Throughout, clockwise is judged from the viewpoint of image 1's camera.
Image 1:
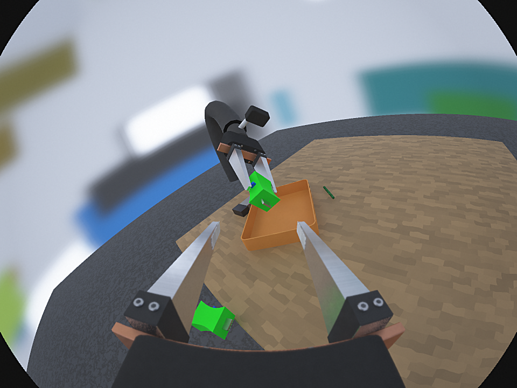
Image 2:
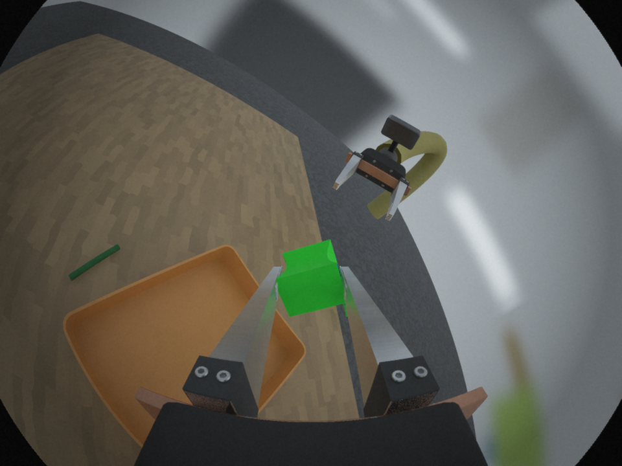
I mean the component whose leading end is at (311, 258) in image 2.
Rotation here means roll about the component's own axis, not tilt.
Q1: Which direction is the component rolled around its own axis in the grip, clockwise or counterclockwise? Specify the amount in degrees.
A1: 17° clockwise

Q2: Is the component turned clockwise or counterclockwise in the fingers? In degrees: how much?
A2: 17° clockwise
